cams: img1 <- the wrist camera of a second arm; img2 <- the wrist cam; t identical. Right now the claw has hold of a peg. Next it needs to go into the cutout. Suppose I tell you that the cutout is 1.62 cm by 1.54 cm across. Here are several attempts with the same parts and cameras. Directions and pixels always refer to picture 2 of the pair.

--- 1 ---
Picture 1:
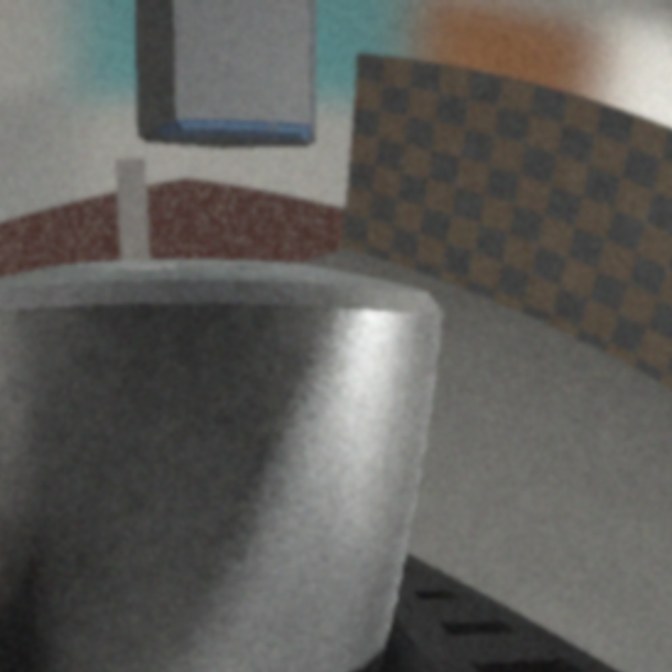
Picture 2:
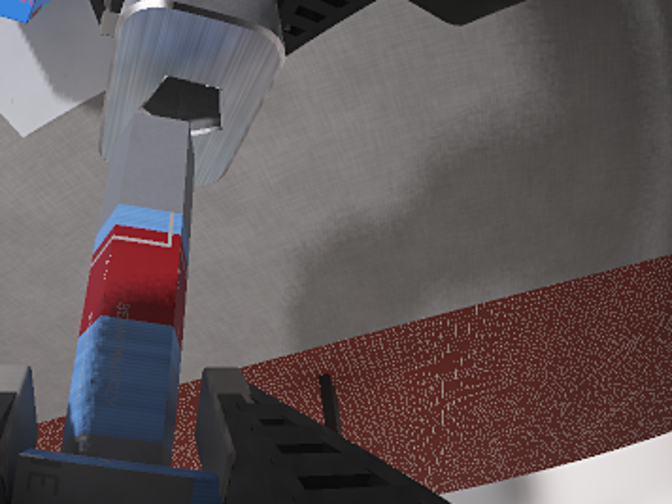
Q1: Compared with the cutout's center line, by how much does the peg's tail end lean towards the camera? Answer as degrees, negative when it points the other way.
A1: 2

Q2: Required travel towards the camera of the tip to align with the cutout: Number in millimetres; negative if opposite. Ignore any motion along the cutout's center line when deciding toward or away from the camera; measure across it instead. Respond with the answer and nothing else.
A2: -0.8

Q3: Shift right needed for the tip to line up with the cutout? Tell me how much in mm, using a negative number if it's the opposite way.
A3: 4.5

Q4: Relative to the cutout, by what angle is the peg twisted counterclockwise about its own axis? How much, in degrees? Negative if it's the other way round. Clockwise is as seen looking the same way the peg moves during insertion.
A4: 3

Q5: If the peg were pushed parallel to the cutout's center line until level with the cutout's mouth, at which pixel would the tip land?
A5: (162, 103)

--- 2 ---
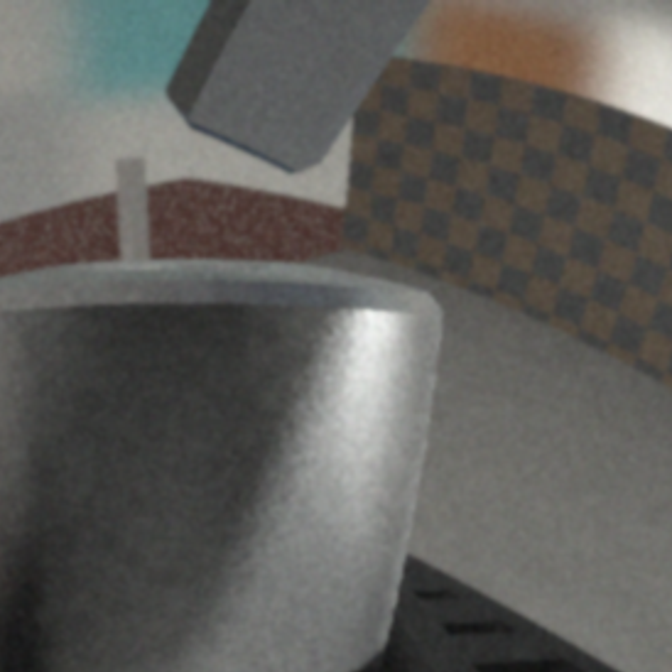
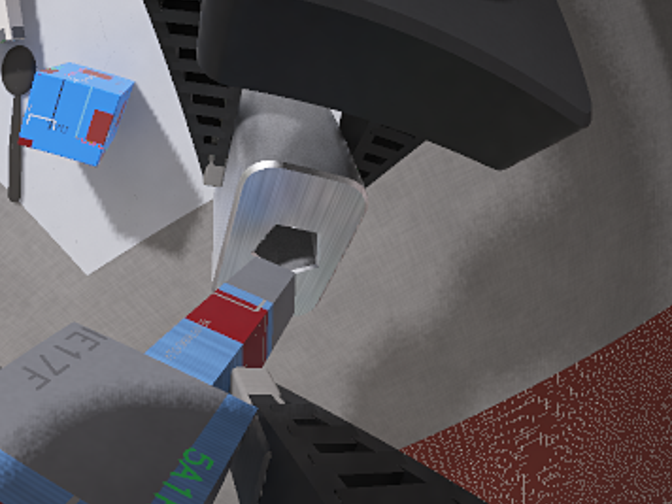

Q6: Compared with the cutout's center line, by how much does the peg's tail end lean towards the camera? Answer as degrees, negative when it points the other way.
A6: 31

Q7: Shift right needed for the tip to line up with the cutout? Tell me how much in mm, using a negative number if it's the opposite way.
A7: 5.9

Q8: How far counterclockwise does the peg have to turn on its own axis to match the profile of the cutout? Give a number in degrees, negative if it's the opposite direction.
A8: 0

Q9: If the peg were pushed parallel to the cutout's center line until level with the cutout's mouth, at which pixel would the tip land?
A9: (264, 253)

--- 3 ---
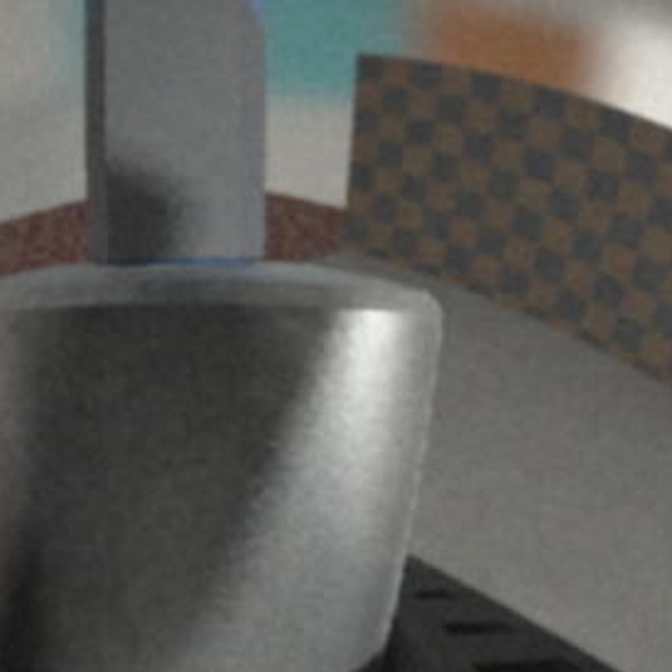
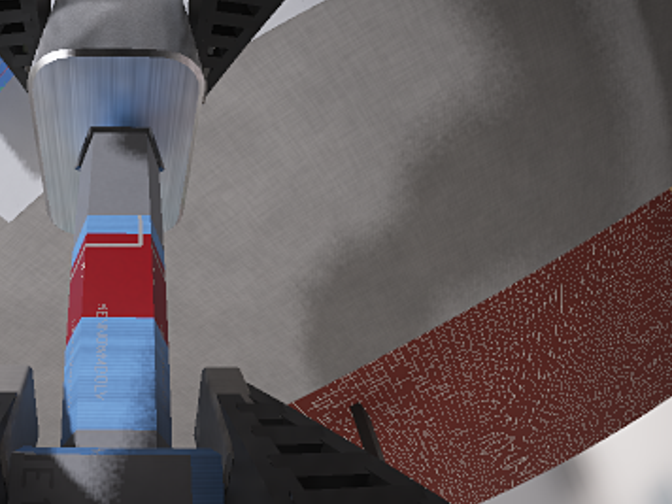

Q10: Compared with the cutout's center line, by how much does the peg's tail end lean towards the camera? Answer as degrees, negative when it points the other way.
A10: 0

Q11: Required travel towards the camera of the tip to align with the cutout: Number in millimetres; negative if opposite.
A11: -0.3

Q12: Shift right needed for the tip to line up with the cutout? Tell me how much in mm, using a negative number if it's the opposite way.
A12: 0.0

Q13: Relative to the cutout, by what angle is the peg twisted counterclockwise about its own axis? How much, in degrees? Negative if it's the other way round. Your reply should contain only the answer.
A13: 0

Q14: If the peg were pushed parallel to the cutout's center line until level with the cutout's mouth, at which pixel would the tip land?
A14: (120, 156)

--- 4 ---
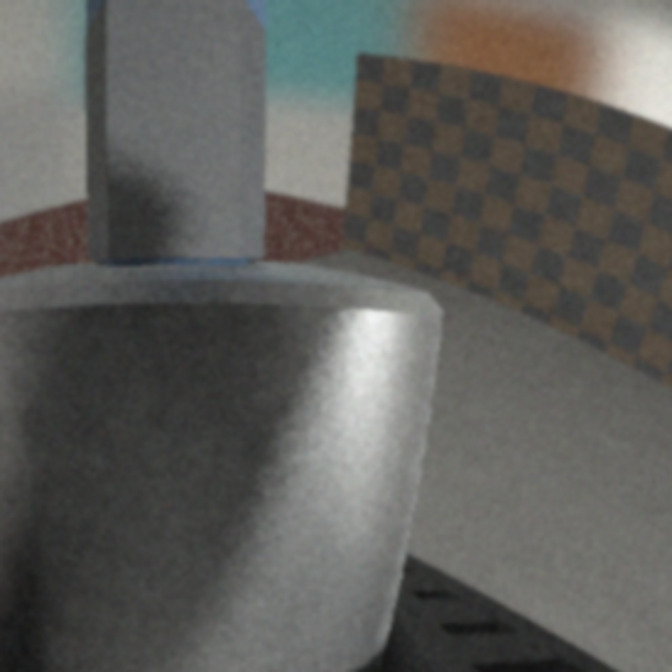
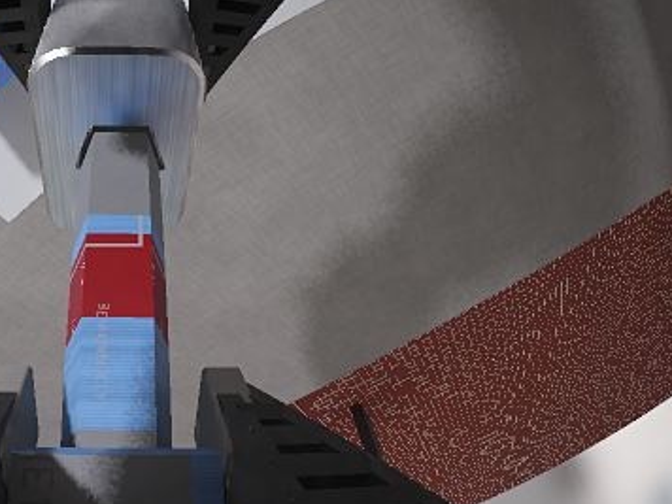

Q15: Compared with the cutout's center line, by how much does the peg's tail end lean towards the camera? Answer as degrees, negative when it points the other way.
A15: 0

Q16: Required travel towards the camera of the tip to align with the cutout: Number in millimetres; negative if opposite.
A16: 0.0

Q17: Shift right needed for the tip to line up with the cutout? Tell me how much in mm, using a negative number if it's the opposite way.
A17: 0.0

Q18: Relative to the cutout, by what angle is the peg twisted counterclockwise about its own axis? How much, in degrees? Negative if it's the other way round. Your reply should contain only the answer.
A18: 0

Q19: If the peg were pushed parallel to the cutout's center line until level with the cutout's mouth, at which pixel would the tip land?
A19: (120, 156)

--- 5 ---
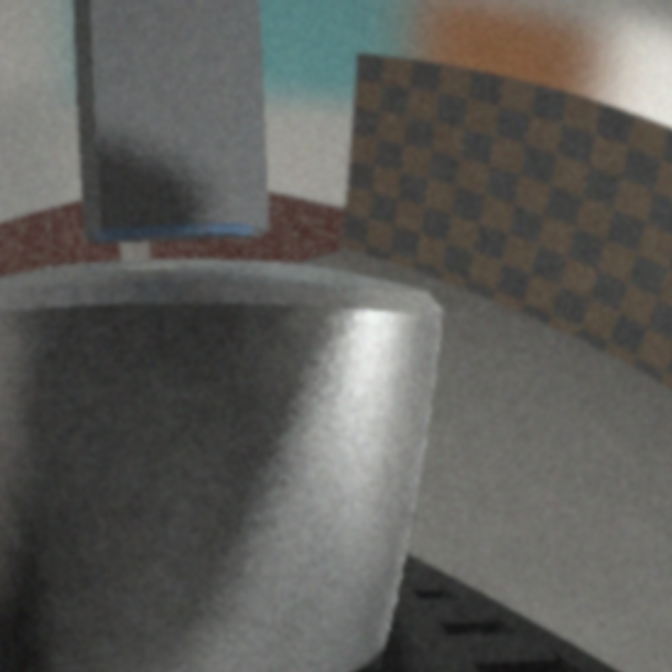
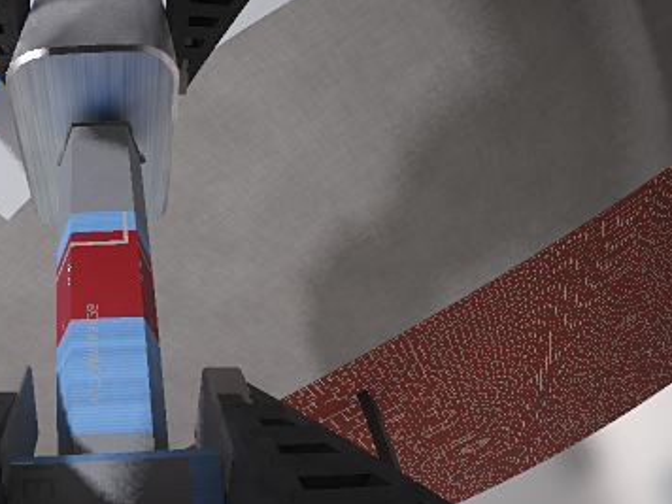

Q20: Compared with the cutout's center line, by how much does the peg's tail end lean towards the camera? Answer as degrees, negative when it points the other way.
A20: -1

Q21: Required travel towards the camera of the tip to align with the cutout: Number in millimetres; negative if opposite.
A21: -2.4

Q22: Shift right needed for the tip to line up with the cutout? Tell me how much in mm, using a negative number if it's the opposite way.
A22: 0.2

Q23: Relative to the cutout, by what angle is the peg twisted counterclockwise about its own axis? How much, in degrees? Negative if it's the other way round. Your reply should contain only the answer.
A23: -1

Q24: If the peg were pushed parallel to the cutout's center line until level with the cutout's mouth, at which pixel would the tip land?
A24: (100, 142)
